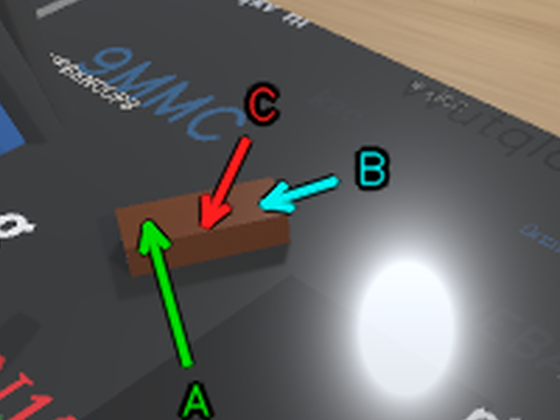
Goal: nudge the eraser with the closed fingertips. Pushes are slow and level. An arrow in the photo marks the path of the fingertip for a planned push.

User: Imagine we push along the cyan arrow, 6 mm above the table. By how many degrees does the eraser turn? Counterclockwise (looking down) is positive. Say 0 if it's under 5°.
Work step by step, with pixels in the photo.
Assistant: The push goes from (333, 181) to (265, 203).
In the photo, it goes mostly left.
The center of mass is at (203, 225).
The push's line passes through the center of mass.
Pushing left, through the center of mass, slides it with almost no turn.
Answer: 0
